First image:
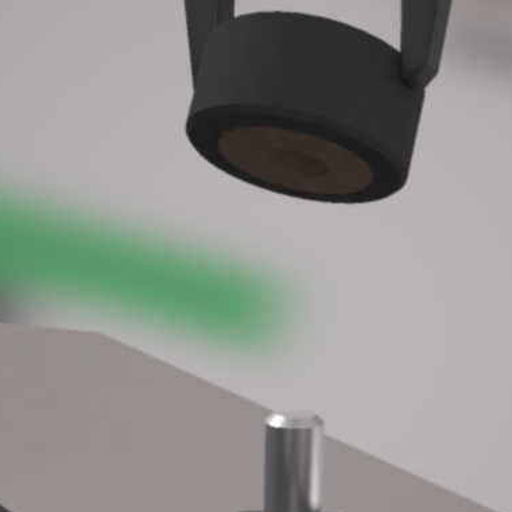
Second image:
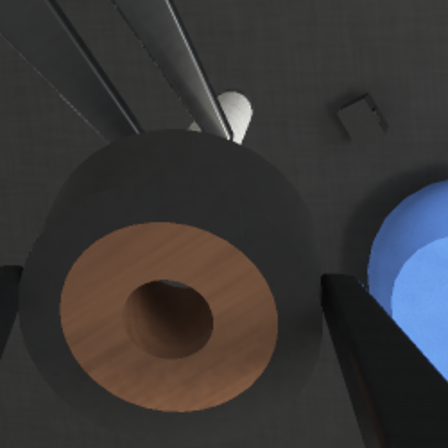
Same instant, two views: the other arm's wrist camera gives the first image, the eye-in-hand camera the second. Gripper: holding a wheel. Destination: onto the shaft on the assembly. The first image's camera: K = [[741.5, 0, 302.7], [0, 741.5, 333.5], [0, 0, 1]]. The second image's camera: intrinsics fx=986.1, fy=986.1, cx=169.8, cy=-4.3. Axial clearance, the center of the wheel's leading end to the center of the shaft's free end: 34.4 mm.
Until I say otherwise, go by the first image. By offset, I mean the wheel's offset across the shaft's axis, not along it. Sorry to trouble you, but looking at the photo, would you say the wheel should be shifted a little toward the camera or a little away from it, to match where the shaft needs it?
toward
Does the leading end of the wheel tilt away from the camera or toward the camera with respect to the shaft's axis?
toward
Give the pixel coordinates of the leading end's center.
[294, 163]
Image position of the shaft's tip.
[295, 412]
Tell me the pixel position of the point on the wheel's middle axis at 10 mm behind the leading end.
[310, 97]
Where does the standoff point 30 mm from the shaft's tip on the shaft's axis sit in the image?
[300, 194]
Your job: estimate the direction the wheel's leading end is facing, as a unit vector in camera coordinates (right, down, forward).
[-0.21, 0.97, -0.13]
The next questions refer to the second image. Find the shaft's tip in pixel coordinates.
[187, 181]
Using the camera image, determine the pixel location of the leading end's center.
[181, 251]
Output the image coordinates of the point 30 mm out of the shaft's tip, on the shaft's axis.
[161, 222]
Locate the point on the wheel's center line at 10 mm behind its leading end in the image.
[171, 303]
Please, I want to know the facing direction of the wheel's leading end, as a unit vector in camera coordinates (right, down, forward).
[0.12, -0.29, 0.95]
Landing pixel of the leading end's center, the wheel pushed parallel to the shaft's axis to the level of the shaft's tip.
[206, 198]
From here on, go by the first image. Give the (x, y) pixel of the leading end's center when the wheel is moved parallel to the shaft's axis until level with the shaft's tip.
[288, 407]
